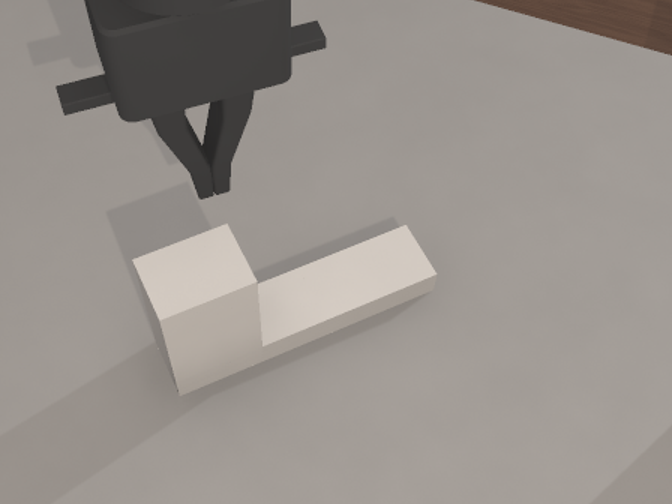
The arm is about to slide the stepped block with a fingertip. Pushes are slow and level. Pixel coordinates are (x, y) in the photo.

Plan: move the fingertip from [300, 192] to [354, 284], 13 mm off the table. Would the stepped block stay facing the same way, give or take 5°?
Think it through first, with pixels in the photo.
In the photo, it goes mostly down.
The center of mass is at [246, 306]. Projected to the push's height, it's at [247, 322].
The push's line passes right of the center of mass.
Pushing down, right of the center of mass, turns it clockwise.
Answer: No.
